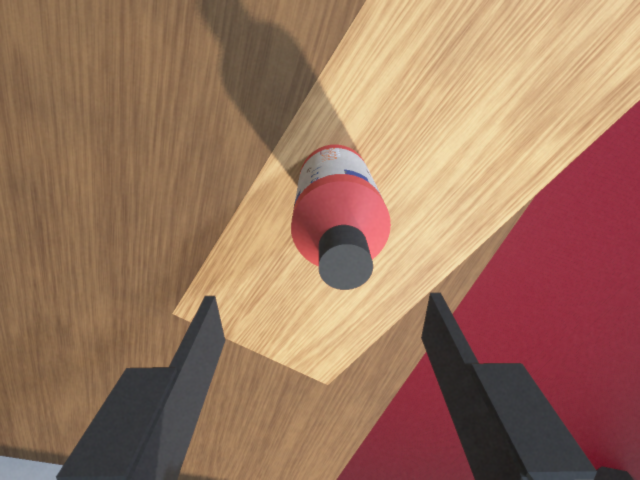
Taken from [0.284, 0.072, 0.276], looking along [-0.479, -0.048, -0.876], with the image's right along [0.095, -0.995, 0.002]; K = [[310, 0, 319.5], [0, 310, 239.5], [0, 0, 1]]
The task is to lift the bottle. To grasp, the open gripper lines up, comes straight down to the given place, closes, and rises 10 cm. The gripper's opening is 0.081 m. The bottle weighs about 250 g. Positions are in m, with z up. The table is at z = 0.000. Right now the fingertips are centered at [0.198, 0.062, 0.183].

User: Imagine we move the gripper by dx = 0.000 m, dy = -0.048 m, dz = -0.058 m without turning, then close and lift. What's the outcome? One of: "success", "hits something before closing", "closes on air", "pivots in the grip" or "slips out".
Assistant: hits something before closing
